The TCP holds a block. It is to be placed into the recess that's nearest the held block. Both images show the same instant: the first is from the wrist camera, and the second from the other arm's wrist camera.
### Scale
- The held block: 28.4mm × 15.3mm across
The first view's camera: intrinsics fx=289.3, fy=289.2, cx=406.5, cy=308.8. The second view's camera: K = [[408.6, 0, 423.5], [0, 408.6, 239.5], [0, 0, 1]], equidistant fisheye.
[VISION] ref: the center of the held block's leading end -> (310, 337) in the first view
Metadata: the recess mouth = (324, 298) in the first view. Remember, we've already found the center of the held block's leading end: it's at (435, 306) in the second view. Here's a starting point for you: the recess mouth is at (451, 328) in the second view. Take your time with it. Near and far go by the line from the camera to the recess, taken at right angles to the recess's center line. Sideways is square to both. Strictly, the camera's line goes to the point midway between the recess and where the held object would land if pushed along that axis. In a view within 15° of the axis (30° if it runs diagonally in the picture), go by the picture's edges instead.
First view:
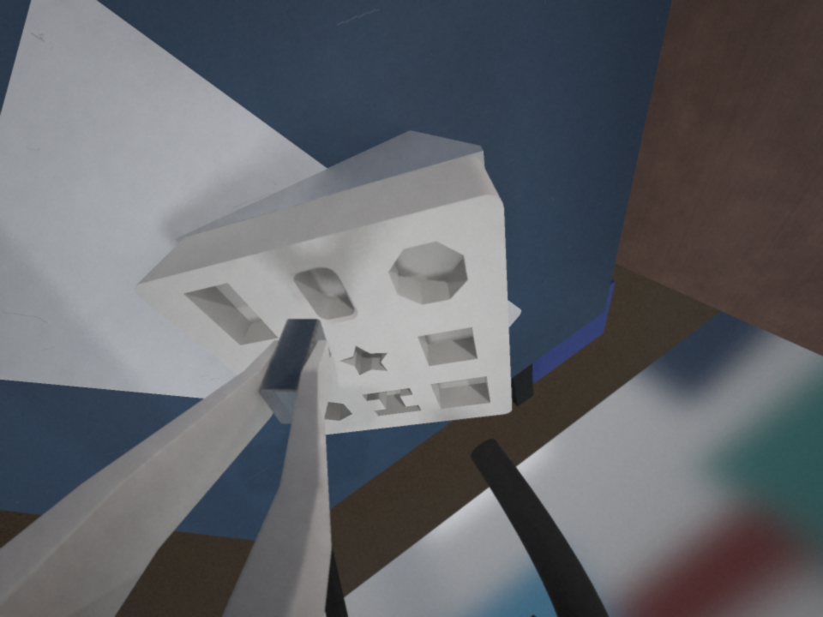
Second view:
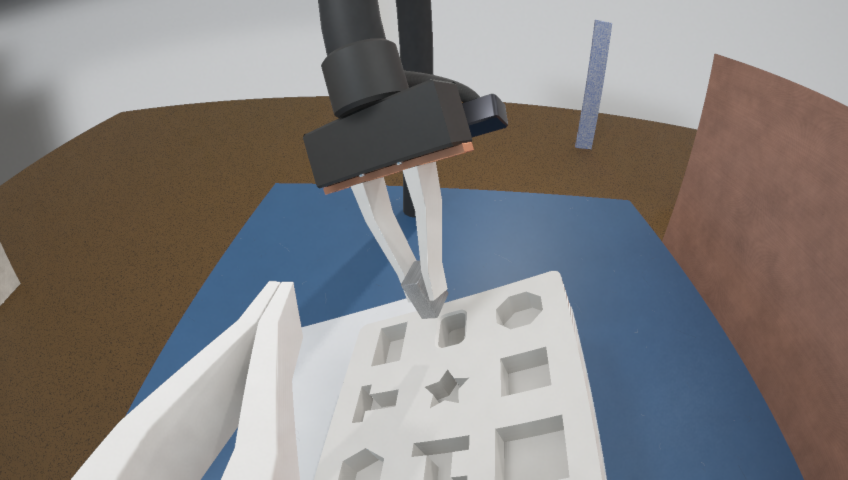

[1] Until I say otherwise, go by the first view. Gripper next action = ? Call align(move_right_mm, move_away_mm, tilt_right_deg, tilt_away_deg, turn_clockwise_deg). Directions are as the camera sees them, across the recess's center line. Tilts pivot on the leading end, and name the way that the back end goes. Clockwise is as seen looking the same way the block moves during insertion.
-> align(1.2, -1.4, 0, 0, -15)
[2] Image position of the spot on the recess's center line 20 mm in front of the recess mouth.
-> (316, 325)
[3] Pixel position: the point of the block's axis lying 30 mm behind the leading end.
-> (293, 394)
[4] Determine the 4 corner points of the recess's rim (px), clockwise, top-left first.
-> (287, 277), (329, 267), (357, 316), (321, 323)
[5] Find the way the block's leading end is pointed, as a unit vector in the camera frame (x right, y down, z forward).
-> [0.00, -0.71, 0.71]
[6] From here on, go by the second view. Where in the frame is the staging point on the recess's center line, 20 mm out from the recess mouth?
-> (441, 311)
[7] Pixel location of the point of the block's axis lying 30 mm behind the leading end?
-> (418, 277)
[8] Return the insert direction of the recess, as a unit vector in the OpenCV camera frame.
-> [0.43, 0.78, 0.45]
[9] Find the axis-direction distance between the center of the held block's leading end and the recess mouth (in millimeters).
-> 27 mm
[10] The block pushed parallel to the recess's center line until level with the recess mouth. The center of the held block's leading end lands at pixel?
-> (449, 329)
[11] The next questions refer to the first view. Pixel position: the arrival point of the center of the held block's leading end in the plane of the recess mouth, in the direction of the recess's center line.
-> (322, 299)
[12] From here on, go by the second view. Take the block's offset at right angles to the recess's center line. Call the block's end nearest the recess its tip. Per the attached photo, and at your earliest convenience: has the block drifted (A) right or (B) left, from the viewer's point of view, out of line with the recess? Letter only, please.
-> B
